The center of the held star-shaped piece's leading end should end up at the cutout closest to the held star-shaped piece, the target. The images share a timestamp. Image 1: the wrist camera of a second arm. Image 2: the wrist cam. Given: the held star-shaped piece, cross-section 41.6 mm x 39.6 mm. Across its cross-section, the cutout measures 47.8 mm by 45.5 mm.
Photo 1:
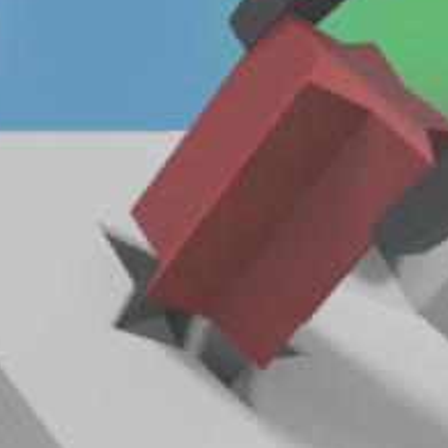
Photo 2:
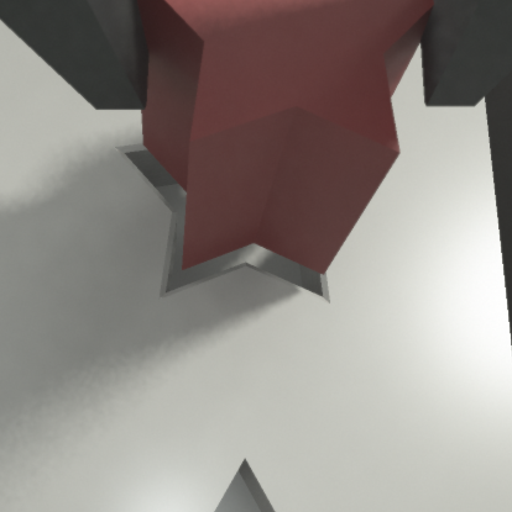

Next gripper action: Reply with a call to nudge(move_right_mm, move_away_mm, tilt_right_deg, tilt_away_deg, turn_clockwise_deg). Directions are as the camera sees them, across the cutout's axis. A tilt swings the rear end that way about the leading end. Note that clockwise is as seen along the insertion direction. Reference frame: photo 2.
nudge(-0.9, 0.2, 0, 0, 0)
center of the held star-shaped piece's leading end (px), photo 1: (215, 286)
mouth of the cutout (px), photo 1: (200, 310)
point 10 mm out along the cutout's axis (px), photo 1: (228, 273)
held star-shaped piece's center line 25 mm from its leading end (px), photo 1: (289, 191)
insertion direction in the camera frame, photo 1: [-0.57, 0.72, 0.40]
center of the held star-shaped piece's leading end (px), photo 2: (253, 183)
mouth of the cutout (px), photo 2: (246, 193)
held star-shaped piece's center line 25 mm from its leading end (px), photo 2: (270, 119)
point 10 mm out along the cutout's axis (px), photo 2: (251, 171)
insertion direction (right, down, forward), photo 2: [-0.14, 0.33, 0.93]
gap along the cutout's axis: 5.8 mm
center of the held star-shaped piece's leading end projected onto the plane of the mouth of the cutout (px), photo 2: (250, 194)
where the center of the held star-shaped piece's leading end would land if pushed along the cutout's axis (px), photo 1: (198, 306)

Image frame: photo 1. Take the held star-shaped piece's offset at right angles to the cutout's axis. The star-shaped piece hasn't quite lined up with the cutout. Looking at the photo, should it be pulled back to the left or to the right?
It should be pulled back to the right.
